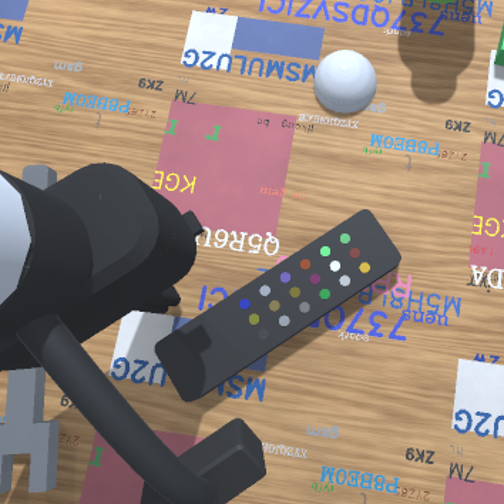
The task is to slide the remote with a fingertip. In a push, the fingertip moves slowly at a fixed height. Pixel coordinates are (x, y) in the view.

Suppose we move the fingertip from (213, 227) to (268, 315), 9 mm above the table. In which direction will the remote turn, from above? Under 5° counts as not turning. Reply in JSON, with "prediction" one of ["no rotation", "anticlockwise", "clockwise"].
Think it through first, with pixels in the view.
In the view, it goes mostly down.
The center of mass is at (281, 303).
The push's line passes left of the center of mass.
Pushing down, left of the center of mass, turns it counterclockwise.
Answer: {"prediction": "anticlockwise"}
